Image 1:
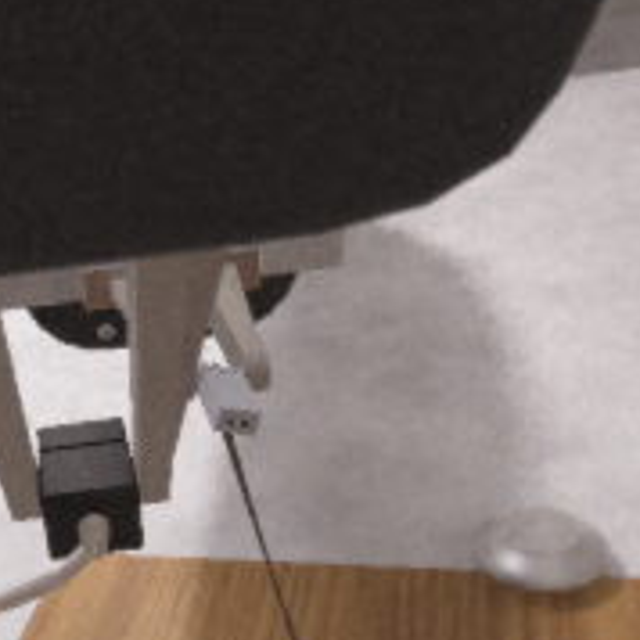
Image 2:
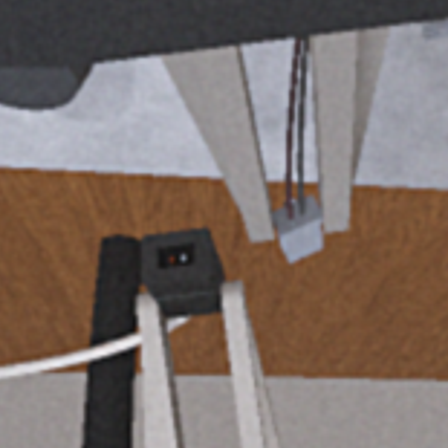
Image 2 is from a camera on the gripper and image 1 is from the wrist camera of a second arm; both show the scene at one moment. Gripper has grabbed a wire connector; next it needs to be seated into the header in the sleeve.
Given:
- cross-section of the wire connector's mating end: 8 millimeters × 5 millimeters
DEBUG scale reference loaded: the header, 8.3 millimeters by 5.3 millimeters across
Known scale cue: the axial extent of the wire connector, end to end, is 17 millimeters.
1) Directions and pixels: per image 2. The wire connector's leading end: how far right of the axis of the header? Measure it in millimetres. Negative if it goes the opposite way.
+26.9
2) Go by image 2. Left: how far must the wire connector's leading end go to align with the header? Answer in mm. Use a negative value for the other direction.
+26.9
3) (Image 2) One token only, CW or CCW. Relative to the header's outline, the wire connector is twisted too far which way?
CCW
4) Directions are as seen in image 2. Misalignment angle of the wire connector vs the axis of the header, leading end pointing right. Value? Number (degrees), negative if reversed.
+1.3
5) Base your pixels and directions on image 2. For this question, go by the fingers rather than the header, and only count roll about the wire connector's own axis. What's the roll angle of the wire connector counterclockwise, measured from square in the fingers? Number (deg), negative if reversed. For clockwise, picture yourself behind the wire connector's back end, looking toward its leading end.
+17.8
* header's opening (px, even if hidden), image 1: x=83, y=452
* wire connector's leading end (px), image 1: x=237, y=422
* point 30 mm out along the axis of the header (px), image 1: x=74, y=382
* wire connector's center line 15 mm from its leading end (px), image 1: x=220, y=383
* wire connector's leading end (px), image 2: x=301, y=246
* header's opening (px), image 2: x=176, y=255
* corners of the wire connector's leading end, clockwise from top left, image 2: x=280, y=244, x=313, y=229, x=323, y=248, x=289, y=263
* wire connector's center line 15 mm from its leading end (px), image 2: x=297, y=219
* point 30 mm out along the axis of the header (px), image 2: x=142, y=190
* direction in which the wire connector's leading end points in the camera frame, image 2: [0.06, 0.41, 0.91]
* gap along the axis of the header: 0.4 mm
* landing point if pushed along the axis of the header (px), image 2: x=301, y=247
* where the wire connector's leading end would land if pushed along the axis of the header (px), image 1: x=238, y=423
